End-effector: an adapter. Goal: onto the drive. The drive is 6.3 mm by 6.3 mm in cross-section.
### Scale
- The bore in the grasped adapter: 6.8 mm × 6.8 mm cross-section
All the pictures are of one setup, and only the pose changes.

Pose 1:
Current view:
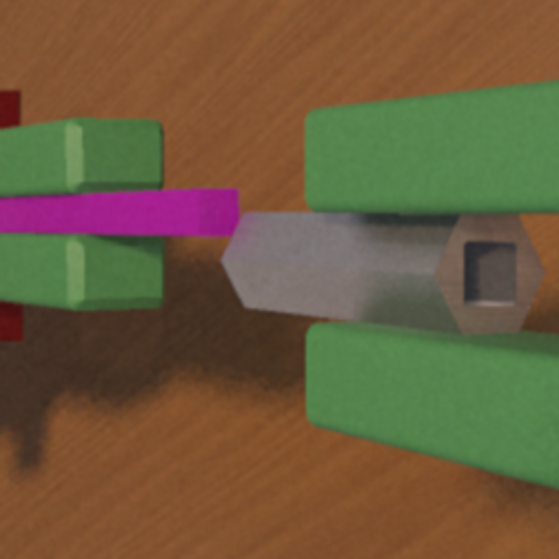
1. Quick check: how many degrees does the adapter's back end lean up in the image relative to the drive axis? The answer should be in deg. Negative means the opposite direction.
-1
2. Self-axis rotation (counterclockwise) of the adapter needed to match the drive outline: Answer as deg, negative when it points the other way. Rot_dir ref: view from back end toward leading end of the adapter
0
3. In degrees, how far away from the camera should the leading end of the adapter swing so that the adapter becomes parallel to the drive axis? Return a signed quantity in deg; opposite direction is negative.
-2
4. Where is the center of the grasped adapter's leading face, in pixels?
[266, 259]
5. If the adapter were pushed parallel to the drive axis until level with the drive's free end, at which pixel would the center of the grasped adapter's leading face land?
[248, 258]
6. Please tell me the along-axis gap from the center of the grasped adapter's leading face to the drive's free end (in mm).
3.9

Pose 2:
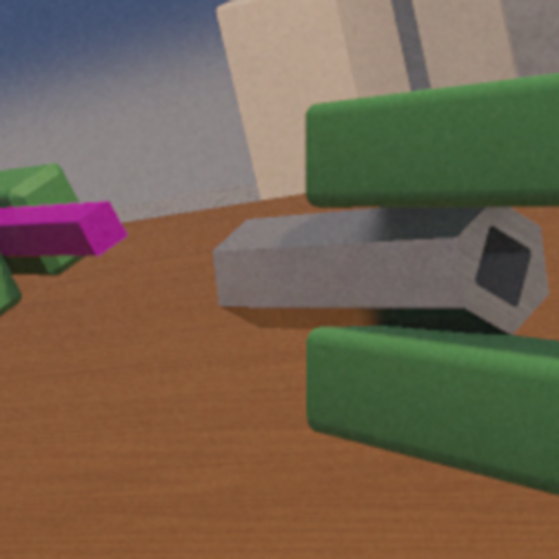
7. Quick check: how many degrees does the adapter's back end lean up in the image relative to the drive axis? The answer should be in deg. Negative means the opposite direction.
2
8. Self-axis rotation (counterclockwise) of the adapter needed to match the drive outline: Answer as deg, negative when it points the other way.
-34
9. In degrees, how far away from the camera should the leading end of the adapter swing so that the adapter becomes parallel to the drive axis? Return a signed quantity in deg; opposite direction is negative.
4
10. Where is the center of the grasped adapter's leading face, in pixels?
[251, 273]
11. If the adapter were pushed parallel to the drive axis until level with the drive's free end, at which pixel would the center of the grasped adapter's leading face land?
[136, 270]
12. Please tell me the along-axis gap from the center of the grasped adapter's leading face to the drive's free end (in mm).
26.9

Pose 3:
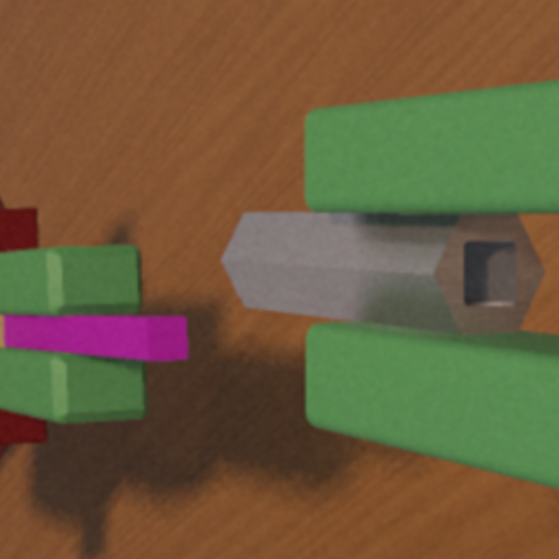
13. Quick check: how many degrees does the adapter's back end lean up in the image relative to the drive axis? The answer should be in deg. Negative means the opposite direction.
-4
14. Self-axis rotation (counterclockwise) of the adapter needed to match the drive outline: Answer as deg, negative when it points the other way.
0
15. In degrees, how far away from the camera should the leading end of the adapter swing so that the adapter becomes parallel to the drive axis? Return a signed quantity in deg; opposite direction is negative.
4
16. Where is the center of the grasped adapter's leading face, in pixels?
[266, 259]
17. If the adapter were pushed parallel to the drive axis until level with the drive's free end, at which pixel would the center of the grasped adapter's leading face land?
[183, 264]
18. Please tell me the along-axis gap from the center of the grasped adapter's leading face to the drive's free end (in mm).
22.4

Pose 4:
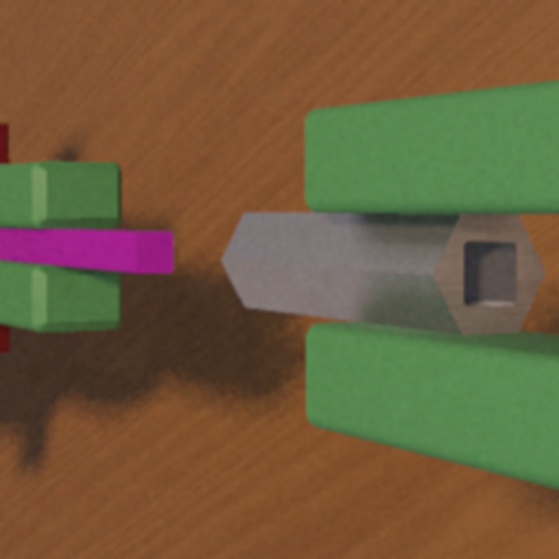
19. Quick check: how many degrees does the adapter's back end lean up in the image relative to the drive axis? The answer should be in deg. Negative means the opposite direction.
0
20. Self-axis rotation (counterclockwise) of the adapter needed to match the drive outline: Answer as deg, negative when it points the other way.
0
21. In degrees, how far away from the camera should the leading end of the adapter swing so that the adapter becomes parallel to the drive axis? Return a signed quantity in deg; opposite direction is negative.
0
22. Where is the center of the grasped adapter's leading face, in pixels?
[266, 259]
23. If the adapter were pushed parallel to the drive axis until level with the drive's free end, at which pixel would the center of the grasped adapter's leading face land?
[154, 252]
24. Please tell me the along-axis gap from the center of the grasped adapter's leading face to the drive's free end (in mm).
28.0
